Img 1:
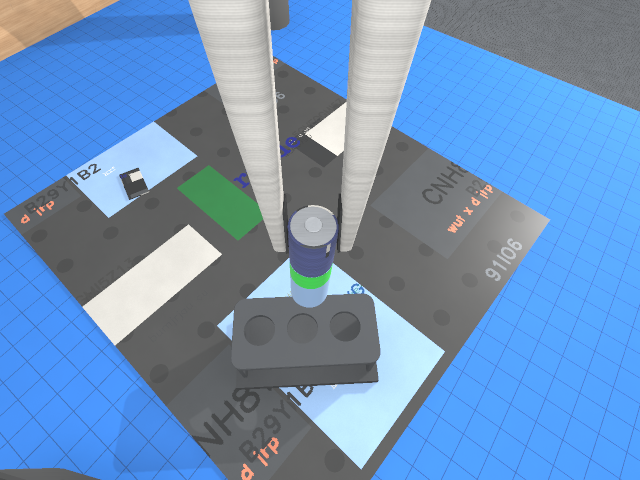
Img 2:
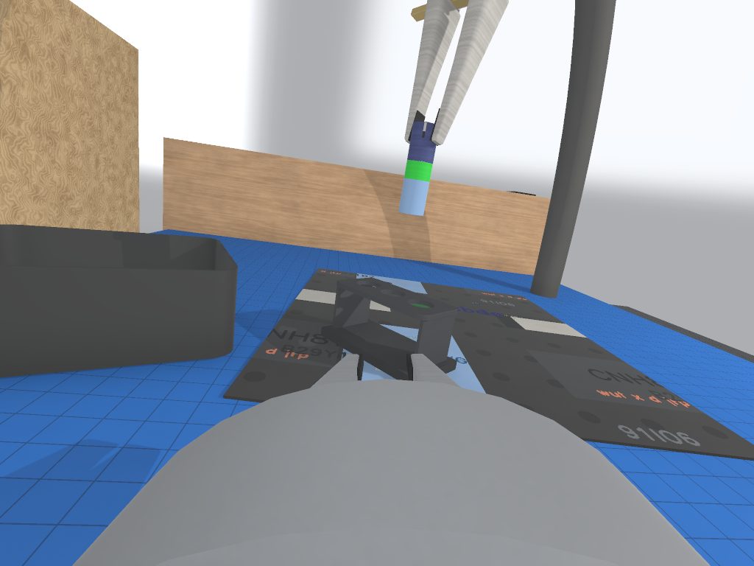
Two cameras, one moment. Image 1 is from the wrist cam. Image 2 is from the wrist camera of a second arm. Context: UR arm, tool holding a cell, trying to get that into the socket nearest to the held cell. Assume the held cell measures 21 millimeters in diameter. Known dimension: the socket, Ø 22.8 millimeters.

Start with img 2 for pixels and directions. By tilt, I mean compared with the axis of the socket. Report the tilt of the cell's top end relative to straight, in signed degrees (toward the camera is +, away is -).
+2.1°

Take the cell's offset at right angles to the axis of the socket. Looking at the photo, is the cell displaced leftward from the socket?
No

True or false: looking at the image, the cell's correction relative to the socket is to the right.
False

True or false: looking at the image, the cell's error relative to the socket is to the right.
True

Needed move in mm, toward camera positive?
-3.8 mm

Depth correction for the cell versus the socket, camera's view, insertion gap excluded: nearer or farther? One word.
farther
